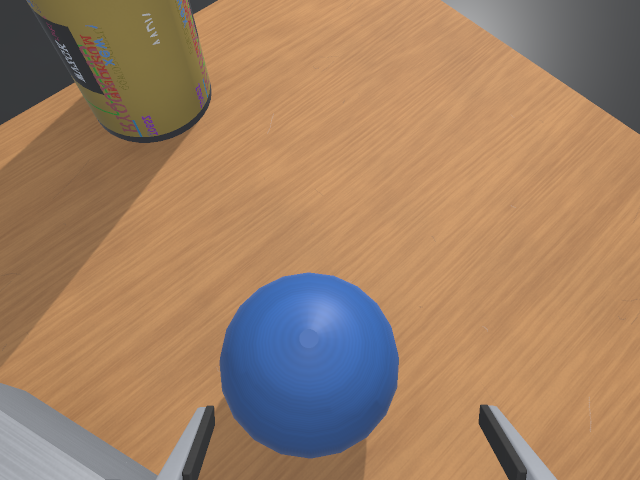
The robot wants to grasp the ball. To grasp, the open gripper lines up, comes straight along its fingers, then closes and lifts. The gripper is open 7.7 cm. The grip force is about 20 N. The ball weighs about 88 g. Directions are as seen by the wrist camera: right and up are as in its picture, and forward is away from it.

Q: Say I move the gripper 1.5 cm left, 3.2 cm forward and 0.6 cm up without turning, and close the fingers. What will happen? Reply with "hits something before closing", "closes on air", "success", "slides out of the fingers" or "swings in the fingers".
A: success

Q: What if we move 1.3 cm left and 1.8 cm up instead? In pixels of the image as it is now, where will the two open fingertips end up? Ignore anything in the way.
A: [169, 353] and [433, 352]

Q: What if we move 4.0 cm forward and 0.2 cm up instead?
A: [237, 372] and [444, 371]

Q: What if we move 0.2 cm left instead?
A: [209, 414] and [472, 413]
